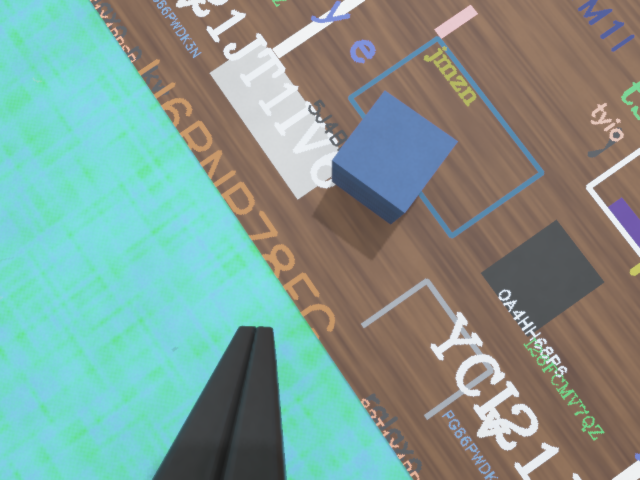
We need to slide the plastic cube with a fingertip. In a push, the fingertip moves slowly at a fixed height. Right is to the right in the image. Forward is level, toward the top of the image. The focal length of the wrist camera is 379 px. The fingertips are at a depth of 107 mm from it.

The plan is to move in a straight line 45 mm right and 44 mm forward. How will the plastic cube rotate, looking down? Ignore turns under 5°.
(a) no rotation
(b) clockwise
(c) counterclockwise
c
